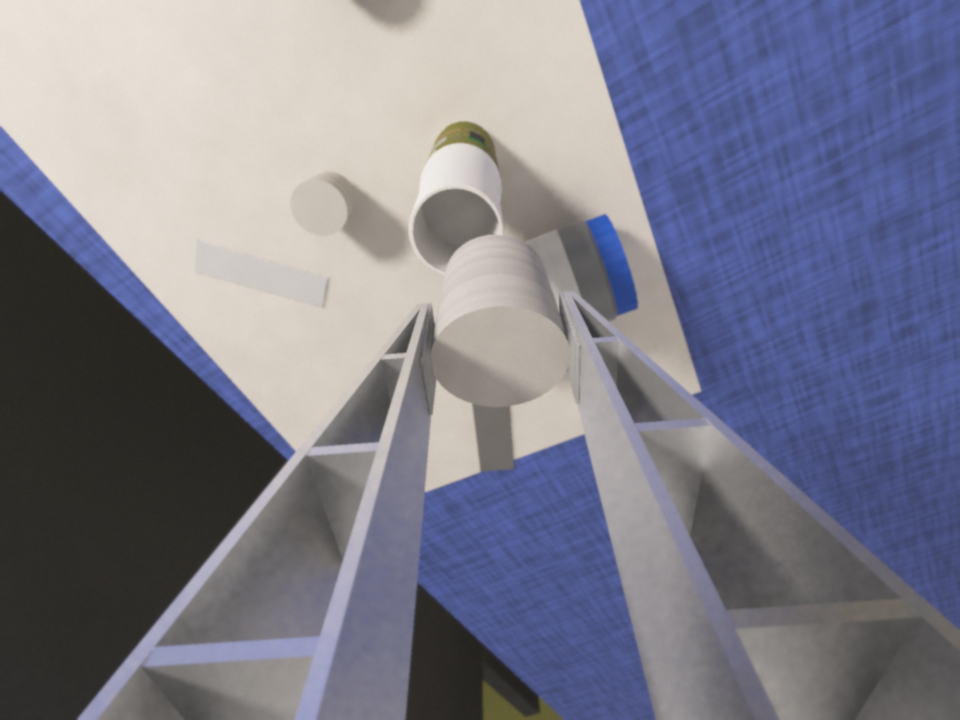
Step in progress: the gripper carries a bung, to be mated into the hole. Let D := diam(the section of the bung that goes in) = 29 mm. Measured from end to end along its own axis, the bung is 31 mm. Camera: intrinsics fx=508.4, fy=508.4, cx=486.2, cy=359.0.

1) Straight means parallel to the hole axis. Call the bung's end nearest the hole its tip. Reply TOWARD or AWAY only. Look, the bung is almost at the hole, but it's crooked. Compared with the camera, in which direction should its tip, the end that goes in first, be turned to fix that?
AWAY
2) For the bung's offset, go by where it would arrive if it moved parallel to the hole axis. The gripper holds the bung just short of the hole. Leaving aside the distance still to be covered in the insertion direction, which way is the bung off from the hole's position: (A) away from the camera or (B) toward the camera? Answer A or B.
B
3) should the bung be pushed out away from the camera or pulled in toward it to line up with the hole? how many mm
pushed out away from the camera, 1 mm
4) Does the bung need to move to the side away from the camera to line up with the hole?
Yes
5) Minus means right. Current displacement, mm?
-11 mm
